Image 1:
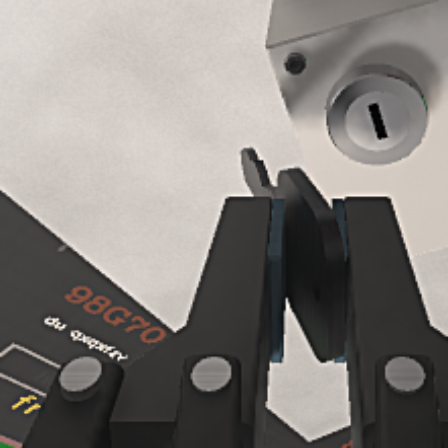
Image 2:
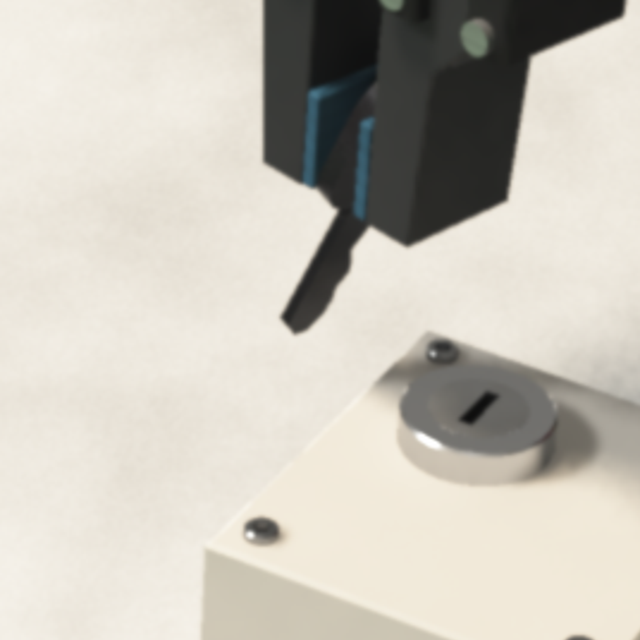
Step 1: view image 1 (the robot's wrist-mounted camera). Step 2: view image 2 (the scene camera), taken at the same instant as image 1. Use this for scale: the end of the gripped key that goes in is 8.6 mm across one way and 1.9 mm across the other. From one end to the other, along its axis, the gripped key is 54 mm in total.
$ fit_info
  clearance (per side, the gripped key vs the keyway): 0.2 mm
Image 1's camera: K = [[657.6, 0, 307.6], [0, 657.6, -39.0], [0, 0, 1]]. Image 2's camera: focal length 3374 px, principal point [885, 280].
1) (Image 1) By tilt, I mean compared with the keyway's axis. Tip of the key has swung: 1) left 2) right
1

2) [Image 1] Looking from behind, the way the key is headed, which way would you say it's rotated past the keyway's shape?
Clockwise.

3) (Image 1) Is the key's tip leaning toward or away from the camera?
It's leaning away from the camera.

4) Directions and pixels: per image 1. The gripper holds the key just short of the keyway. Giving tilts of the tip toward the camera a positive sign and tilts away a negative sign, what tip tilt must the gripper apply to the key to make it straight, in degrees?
+7°

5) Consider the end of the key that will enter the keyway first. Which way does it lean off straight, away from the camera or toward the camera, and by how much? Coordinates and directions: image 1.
Away from the camera, 7°

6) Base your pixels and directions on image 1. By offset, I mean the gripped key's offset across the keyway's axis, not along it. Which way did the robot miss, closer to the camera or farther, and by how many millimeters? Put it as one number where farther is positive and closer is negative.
+7.4 mm

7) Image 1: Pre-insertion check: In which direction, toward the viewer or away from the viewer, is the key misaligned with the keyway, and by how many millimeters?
Away from the viewer, 7.4 mm

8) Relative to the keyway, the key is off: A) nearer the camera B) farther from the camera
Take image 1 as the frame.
B

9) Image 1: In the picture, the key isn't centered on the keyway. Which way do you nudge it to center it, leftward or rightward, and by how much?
Rightward, 29.7 mm

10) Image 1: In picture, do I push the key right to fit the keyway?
Yes
